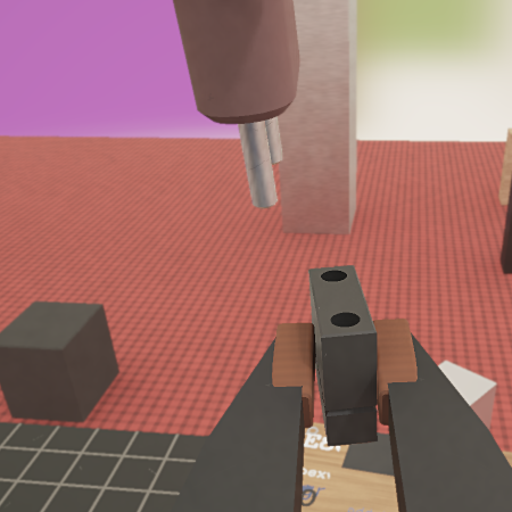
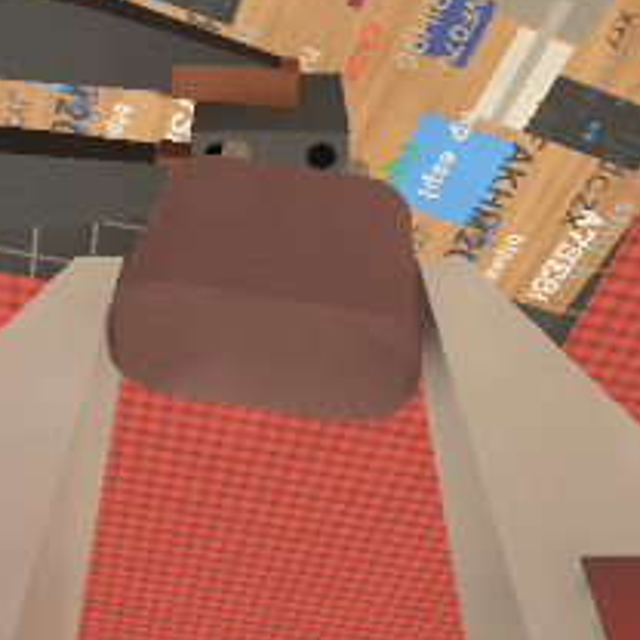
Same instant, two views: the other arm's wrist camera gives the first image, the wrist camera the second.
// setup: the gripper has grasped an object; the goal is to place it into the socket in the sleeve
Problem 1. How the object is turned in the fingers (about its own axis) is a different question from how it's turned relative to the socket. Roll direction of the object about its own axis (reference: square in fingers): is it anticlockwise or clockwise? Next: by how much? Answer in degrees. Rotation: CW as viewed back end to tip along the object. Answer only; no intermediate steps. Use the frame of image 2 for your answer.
6° clockwise
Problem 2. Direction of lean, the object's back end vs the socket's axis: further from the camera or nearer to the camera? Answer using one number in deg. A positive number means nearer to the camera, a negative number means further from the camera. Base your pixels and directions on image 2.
+4
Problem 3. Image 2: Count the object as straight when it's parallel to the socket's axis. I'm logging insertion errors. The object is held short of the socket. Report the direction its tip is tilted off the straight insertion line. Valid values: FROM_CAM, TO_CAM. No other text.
FROM_CAM
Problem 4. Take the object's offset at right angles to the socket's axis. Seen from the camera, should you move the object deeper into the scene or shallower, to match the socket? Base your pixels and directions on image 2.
Deeper
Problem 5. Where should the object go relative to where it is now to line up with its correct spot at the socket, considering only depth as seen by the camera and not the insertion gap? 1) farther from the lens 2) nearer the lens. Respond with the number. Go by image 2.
1
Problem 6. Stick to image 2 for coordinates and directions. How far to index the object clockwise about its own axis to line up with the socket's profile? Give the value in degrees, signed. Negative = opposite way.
-6
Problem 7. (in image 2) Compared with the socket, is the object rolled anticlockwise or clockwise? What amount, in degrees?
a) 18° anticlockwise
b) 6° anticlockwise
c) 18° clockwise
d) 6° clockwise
d
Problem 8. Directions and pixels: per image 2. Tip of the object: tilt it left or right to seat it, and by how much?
Left by 6°
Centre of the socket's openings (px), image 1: [339, 296]
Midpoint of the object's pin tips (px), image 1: [269, 181]
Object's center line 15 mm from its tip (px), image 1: [255, 98]
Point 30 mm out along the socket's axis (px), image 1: [333, 143]
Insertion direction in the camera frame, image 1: [0.04, 0.85, 0.53]
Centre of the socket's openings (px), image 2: [270, 156]
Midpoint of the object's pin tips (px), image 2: [296, 160]
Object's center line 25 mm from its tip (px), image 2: [281, 242]
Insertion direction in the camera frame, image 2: [0.00, -0.58, 0.82]
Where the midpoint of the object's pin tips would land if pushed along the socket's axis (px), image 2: [293, 97]
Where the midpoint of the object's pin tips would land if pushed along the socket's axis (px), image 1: [279, 292]
